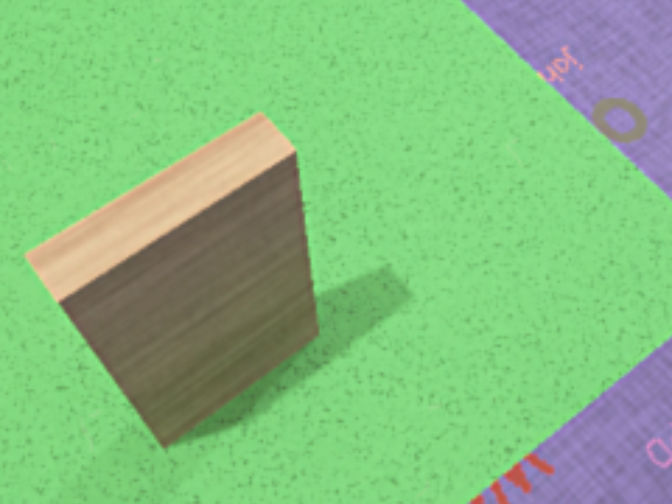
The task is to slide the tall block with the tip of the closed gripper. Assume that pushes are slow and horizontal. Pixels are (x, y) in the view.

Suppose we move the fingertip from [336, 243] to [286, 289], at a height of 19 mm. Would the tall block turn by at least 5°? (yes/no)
no
